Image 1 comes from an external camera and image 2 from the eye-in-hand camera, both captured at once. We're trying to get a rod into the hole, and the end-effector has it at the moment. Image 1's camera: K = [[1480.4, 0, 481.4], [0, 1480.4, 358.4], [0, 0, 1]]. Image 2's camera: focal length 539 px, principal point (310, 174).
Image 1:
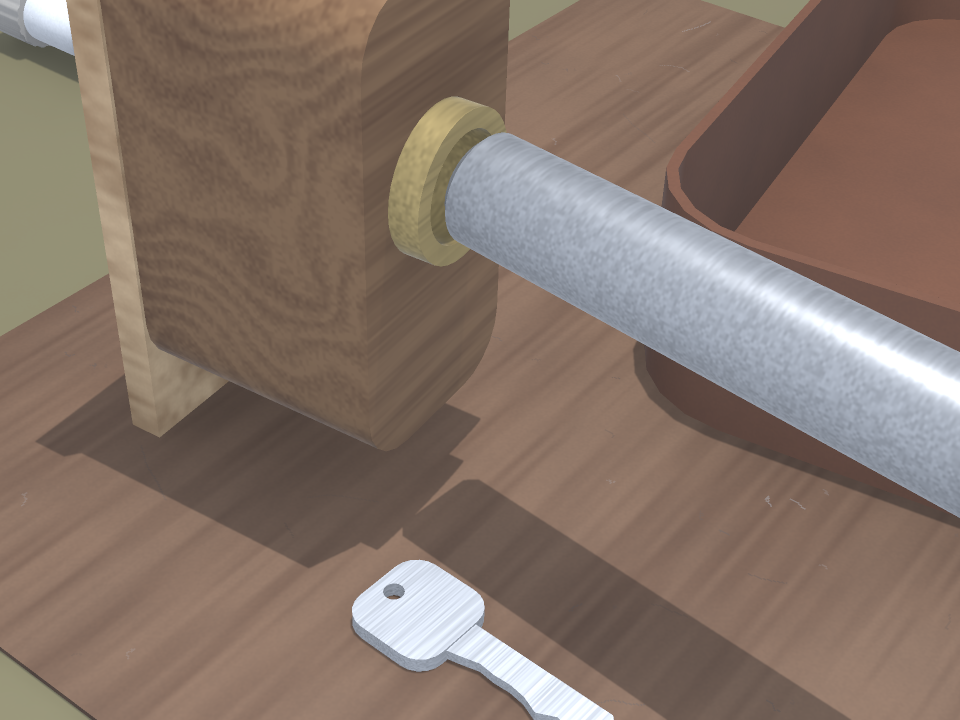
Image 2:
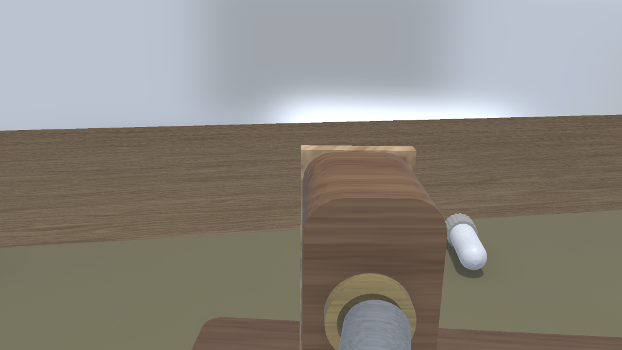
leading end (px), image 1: (477, 184)
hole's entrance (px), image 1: (464, 187)
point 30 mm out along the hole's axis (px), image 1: (617, 242)
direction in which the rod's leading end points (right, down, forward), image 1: [-0.74, -0.44, 0.51]
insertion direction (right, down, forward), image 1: [-0.85, -0.35, 0.40]
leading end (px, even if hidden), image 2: (376, 325)
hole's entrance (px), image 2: (370, 323)
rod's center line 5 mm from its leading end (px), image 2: (376, 335)
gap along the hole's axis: 1.6 mm
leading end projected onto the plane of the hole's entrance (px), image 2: (376, 322)
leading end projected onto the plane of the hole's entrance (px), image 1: (469, 181)
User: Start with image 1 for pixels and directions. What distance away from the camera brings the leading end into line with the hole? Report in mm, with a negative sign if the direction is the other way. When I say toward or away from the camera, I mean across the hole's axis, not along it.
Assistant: -1.2
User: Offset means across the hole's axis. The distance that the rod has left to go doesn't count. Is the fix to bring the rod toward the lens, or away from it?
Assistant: Toward the lens, 1.2 mm.
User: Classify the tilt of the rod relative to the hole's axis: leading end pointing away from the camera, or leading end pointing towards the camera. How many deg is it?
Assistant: away, 8°
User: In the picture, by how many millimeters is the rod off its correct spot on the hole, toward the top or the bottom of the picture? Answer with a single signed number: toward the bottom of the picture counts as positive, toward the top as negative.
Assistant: -1.2 mm
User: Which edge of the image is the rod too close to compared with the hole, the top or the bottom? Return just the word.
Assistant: top
